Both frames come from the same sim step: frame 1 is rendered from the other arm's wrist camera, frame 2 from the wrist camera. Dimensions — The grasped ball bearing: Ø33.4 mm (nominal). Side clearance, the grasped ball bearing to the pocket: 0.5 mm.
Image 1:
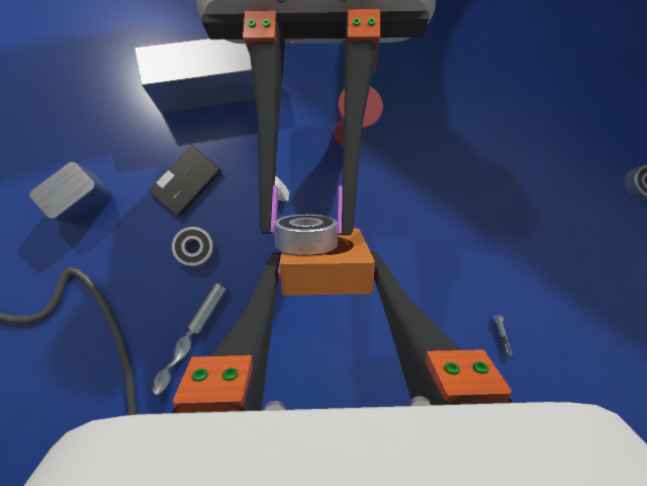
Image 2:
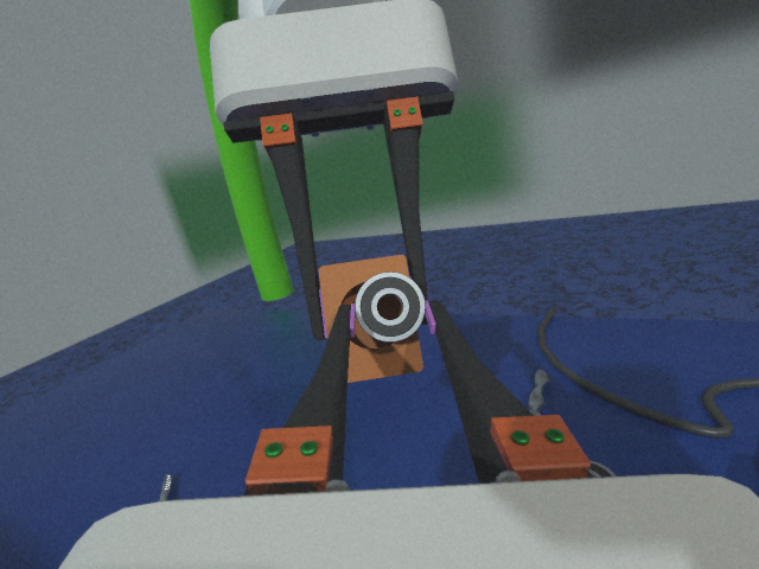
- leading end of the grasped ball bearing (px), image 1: [306, 243]
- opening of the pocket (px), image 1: [322, 244]
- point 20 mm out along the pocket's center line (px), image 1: [322, 208]
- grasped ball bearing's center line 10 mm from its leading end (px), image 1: [306, 225]
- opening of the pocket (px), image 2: [373, 314]
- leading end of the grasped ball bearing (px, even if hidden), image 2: [389, 308]
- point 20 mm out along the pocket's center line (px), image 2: [373, 312]
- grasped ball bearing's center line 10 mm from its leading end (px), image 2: [390, 306]
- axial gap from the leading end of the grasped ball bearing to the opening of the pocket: 1.1 mm
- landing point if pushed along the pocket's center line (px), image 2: [389, 308]
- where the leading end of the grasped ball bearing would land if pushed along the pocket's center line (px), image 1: [306, 245]
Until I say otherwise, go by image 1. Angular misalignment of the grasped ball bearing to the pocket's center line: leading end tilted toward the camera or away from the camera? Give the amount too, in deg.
0°
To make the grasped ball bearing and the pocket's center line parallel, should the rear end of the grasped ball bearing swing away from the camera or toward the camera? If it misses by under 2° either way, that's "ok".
ok
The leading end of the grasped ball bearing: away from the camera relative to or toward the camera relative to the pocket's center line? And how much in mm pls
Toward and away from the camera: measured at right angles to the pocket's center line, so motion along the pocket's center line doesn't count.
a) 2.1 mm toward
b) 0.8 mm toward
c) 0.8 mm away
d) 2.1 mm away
a
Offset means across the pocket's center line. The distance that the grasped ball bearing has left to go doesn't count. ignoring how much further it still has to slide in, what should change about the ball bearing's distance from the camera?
make it farther
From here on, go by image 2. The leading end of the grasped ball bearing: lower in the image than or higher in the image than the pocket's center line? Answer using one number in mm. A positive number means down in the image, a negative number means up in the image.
-3.2
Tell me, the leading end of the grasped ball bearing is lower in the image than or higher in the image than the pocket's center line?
higher
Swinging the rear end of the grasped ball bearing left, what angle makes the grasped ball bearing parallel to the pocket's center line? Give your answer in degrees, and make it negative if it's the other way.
0
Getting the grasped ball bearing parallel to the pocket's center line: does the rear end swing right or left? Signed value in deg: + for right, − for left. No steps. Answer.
0
